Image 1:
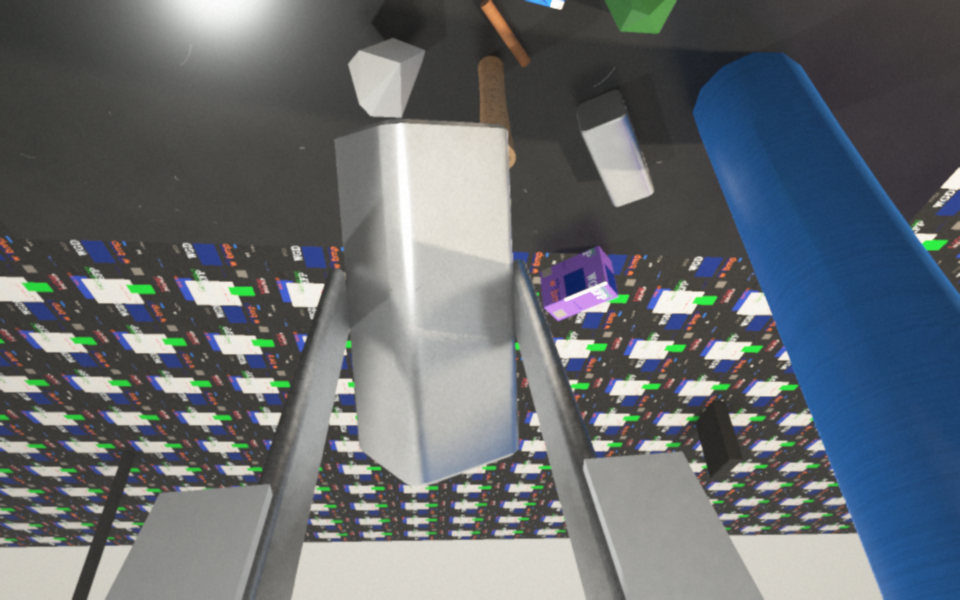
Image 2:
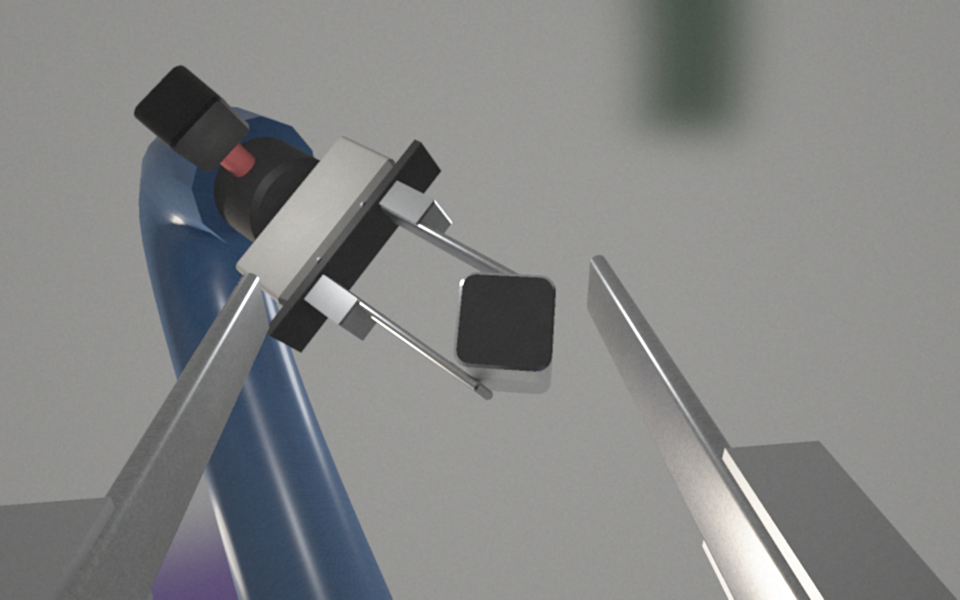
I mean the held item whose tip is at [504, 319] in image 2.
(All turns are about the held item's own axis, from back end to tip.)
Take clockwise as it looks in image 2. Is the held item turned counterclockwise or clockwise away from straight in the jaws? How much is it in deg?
Counterclockwise, 31 degrees
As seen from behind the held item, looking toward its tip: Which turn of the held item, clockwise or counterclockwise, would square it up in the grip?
Counterclockwise
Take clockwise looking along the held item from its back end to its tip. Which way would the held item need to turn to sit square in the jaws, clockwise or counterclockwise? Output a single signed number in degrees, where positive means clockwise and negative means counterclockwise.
-31
